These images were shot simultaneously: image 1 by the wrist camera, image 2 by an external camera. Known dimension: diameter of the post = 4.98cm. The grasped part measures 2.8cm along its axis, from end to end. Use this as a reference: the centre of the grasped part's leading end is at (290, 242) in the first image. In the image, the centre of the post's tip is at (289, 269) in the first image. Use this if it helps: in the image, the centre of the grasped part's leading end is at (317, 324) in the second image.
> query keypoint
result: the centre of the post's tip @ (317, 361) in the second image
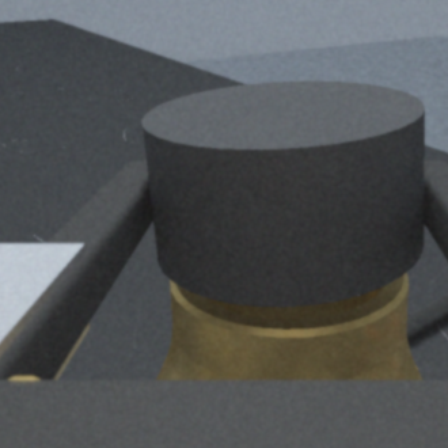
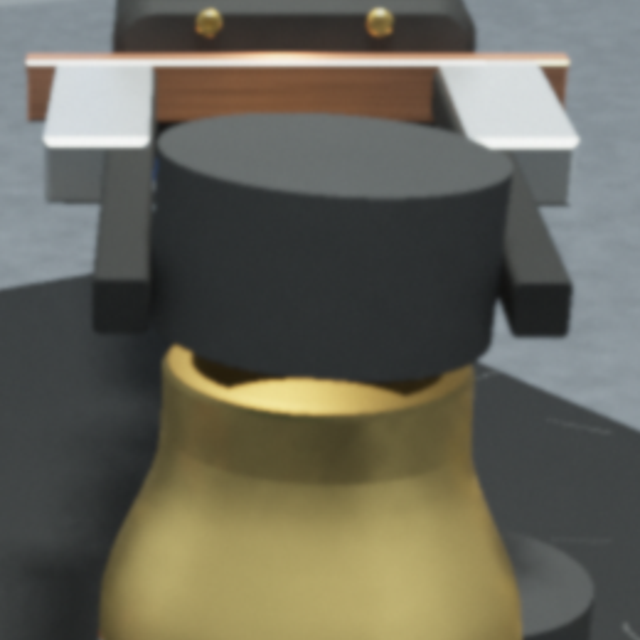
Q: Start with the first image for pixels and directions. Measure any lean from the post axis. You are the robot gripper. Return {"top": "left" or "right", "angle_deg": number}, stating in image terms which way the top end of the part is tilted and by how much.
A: {"top": "left", "angle_deg": 3}
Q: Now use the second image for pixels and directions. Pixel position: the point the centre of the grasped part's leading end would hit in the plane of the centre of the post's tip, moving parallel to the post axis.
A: (316, 361)
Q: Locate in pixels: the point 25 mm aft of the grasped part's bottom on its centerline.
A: (331, 173)
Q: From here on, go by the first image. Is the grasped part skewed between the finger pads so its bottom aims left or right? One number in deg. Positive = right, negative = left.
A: 3
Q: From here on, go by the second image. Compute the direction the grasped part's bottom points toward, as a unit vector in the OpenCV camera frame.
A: [-0.03, 0.94, 0.33]
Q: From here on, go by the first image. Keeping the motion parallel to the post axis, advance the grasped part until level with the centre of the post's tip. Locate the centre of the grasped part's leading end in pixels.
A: (290, 269)
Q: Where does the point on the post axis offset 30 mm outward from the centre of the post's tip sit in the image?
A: (289, 132)
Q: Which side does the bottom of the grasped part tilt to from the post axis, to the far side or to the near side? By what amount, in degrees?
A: 0 deg
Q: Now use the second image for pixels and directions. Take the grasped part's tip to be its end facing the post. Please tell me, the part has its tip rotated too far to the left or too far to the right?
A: Too far to the left.
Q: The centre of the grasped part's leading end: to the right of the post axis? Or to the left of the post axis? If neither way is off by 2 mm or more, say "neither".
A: neither
